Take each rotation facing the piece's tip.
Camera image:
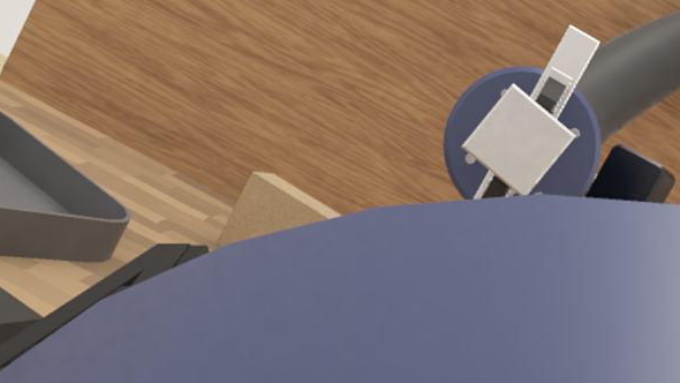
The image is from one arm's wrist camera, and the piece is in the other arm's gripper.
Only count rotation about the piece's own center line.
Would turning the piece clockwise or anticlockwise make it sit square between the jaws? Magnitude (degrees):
anticlockwise, 10.2°
